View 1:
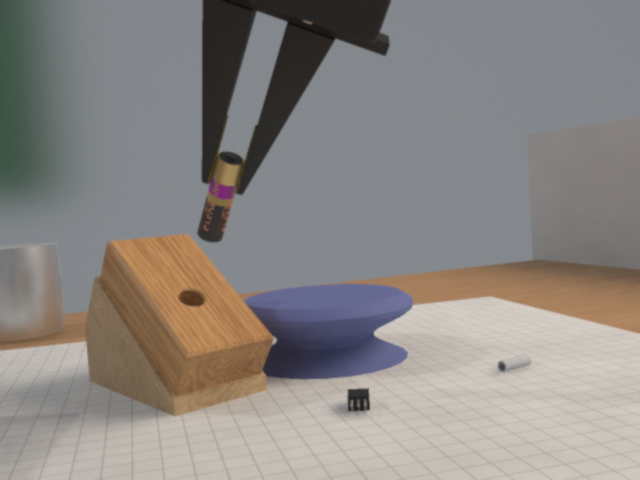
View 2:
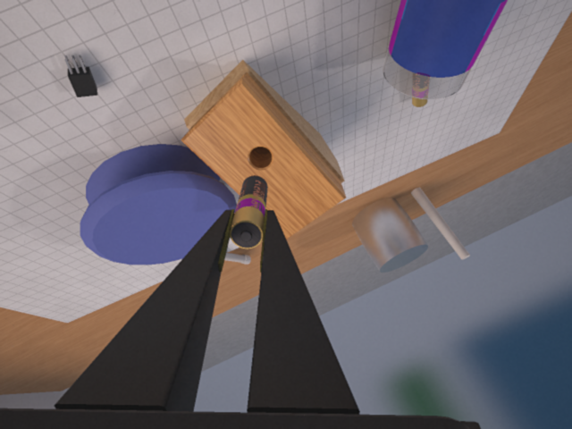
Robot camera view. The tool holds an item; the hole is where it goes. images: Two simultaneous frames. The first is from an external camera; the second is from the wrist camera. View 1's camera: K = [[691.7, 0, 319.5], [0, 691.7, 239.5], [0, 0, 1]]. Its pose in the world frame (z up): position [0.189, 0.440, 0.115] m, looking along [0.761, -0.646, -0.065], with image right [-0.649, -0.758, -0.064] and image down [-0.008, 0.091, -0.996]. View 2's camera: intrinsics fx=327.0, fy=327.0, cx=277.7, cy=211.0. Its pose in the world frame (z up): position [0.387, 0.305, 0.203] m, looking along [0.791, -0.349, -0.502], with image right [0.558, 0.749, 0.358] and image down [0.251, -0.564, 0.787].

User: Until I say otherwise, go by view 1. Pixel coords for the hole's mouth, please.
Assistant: [191, 297]

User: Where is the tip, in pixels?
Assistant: [209, 235]

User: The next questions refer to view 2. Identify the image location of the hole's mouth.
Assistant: [260, 158]

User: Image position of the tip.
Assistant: [255, 187]

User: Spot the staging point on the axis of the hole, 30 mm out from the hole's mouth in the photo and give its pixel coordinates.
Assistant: [257, 176]

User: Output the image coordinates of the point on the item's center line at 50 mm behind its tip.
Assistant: [246, 235]

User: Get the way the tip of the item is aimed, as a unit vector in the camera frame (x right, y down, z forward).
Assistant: [0.01, -0.47, 0.88]

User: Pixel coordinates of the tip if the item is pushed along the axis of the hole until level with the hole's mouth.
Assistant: [260, 157]

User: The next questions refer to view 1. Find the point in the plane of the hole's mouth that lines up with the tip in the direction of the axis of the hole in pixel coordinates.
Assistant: [192, 297]

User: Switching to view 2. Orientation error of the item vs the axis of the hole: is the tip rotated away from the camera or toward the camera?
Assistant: Away

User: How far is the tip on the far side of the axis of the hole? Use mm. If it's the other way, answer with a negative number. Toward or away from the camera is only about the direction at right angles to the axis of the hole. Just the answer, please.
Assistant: -0.2

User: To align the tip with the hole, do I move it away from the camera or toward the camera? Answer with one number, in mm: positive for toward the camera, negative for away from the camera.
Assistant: -0.2
